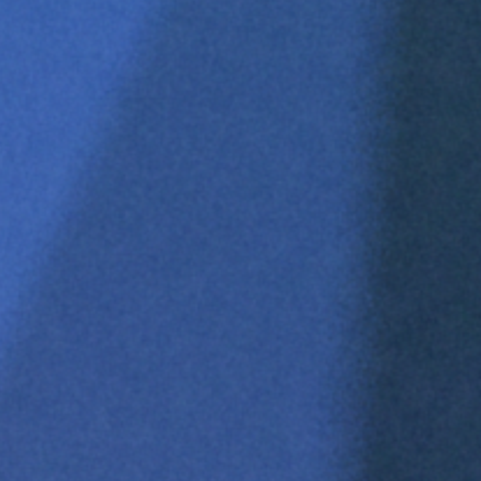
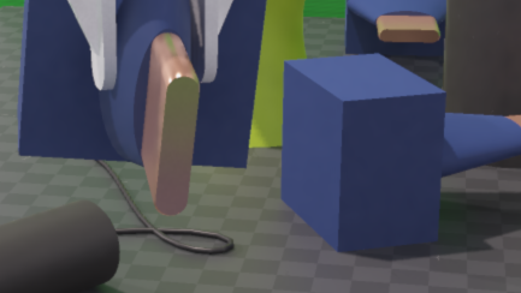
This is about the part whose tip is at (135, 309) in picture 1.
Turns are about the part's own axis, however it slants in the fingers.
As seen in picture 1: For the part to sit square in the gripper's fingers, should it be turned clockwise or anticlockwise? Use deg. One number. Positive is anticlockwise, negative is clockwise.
-5.2
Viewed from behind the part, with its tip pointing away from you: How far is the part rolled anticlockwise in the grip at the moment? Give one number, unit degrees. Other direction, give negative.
5.2
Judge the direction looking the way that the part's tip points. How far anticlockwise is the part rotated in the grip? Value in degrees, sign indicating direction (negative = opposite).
5.2
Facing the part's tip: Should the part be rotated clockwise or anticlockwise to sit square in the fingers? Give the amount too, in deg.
anticlockwise, 5.2 deg
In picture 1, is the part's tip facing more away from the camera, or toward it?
away
